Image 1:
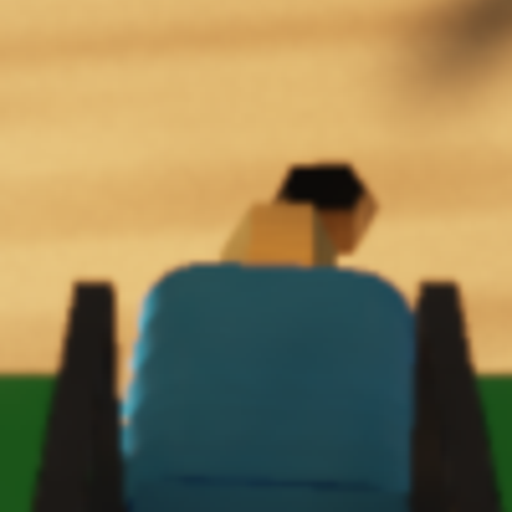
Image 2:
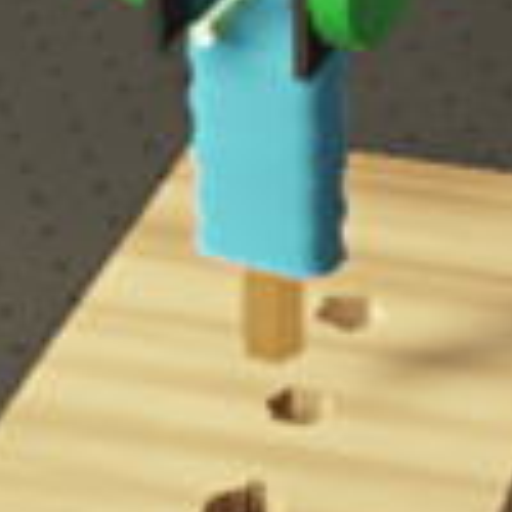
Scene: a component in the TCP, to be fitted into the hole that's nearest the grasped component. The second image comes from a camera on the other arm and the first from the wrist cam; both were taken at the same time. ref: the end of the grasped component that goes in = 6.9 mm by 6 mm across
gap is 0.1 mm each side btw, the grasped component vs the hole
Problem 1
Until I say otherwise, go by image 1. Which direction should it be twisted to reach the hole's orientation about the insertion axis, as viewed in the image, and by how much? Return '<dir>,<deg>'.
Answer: counterclockwise,7

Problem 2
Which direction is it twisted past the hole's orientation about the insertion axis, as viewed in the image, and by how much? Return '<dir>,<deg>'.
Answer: clockwise,7

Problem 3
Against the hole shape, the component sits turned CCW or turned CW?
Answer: CW

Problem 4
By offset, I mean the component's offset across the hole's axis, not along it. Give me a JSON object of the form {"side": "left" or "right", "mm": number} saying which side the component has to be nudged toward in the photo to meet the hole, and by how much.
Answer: {"side": "right", "mm": 2.5}
